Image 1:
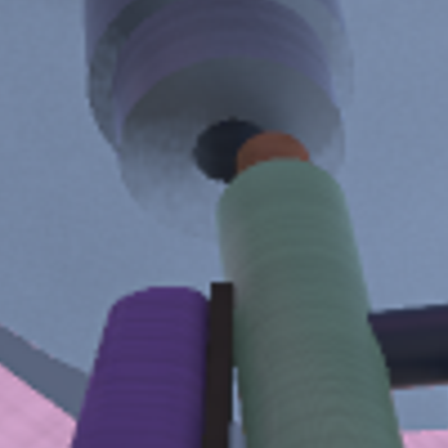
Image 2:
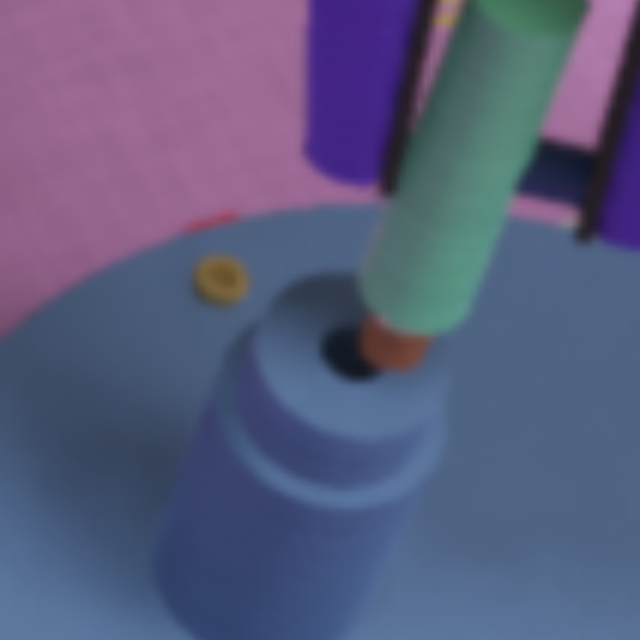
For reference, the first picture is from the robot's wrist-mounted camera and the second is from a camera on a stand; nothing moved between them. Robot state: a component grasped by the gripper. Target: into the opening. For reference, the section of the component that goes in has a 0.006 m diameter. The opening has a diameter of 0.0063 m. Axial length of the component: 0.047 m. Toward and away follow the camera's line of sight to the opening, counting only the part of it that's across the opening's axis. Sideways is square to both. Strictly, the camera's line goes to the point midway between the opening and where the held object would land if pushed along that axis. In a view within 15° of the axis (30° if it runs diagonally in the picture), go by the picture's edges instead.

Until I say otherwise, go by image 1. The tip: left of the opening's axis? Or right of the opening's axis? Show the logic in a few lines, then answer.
Tip at [272, 163], opening at [232, 151]
Gap along the axis ≈ 2.3 mm
Pushed straight in, it lands at [269, 146]
Its miss has a component of 37.5 px right
Scale that way ≈ 12.45 px/mm
Offset = 37.5 / 12.45 = 3.0 mm
So: Right
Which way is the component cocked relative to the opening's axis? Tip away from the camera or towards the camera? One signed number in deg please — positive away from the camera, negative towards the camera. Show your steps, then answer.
Tip at [272, 163]
30 mm back along its center line: [312, 382]
If it were straight, that would be at [316, 425]
The difference has a component of 40.8 px towards the camera
At about 10.44 px/mm, that's 40.8 / 10.44 = 3.9 mm
Its back end leans asin(3.9 / 30) = 7° that way, so its tip points away from the camera
So: 7
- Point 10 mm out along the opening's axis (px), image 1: [243, 229]
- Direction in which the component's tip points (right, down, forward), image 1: [-0.14, -0.57, 0.81]
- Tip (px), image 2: [391, 347]
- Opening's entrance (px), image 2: [353, 354]
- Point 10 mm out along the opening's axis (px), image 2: [378, 296]
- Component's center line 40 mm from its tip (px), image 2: [507, 50]
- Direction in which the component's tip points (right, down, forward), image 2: [-0.14, 0.68, 0.72]
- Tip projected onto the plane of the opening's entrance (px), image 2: [385, 360]
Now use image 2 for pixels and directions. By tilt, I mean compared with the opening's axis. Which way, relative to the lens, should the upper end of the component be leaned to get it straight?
Toward the lens
